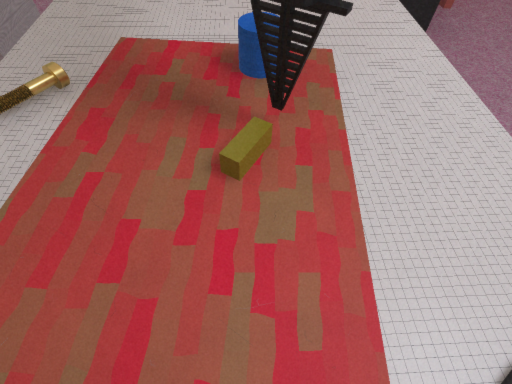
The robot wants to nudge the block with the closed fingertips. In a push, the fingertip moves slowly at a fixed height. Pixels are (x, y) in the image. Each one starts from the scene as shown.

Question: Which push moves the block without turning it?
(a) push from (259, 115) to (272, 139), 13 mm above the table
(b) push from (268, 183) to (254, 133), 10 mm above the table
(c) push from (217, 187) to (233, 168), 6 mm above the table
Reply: (c)
